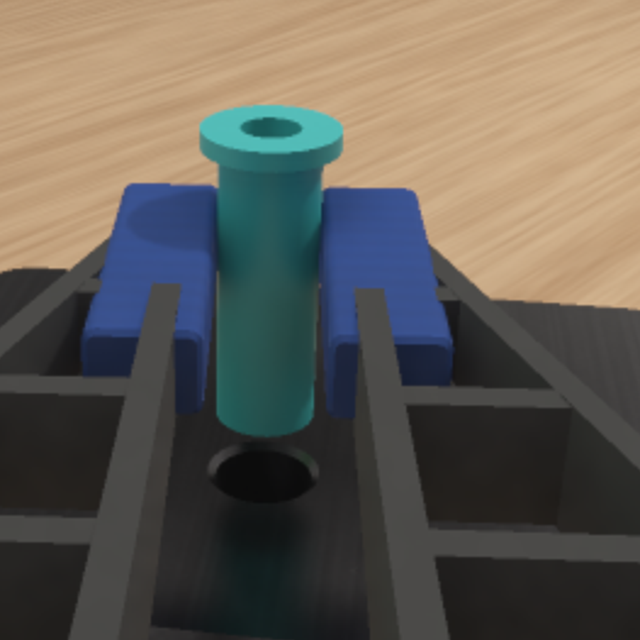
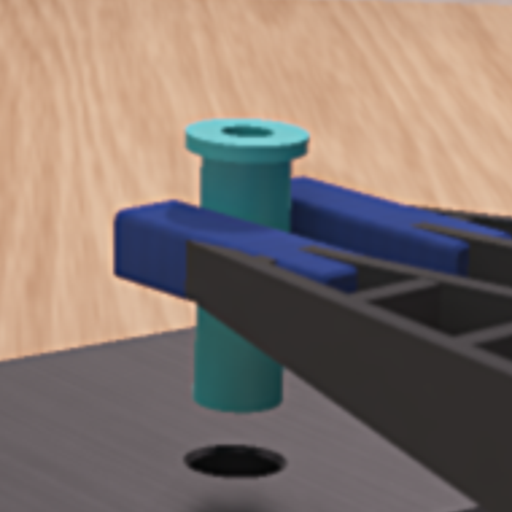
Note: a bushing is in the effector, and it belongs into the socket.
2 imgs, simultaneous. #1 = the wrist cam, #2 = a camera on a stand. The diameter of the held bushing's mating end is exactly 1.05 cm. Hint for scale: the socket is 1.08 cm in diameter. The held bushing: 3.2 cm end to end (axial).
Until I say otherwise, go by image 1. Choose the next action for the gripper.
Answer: It's lined up and straight, so guide it straight in.
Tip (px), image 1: [264, 410]
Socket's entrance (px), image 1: [263, 471]
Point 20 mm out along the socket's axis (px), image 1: [267, 308]
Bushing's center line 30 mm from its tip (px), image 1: [270, 147]
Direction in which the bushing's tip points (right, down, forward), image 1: [0.00, 0.91, 0.42]
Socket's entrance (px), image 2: [235, 461]
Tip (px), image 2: [237, 399]
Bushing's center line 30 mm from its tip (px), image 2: [246, 149]
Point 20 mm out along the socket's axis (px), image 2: [241, 298]
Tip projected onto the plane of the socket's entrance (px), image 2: [235, 461]
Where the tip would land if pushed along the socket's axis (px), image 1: [263, 471]
